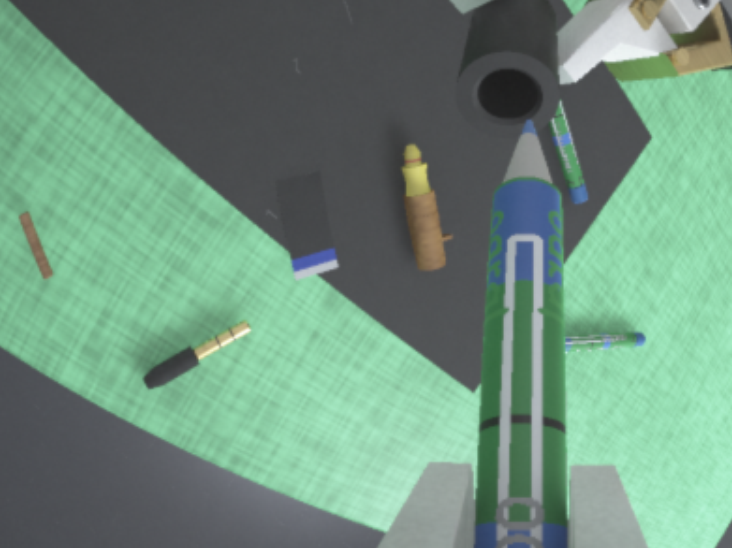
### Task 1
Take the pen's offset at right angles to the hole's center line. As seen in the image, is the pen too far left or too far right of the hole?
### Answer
Too far right
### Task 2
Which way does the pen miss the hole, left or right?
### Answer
right
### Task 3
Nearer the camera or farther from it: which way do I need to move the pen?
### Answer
Farther from it.
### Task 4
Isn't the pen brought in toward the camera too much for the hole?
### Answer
Yes
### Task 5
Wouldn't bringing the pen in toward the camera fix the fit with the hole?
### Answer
No
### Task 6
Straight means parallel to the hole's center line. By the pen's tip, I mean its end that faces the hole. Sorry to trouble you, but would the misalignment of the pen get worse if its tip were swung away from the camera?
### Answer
No
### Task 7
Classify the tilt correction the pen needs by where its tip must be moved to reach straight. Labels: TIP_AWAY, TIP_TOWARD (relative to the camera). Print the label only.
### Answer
TIP_AWAY
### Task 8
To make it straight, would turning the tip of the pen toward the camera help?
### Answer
No
